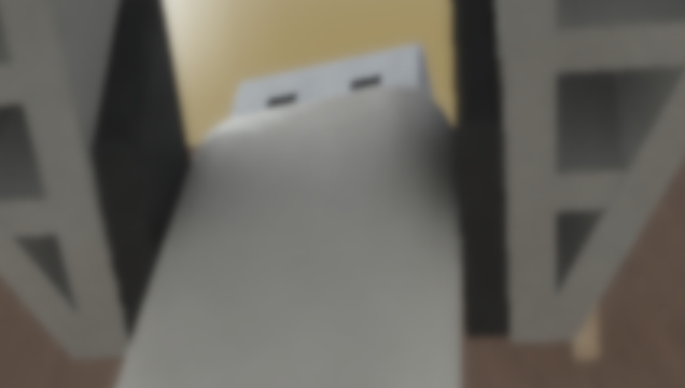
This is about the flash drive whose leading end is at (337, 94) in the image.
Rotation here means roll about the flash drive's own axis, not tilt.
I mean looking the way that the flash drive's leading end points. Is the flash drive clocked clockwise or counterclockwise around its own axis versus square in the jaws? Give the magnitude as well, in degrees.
10° counterclockwise
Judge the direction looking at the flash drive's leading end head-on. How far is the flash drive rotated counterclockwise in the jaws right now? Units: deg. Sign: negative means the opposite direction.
-10
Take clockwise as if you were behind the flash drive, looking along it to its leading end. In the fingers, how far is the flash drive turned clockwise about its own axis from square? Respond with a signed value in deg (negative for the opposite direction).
-10
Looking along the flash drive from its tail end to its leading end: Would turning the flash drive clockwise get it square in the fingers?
yes
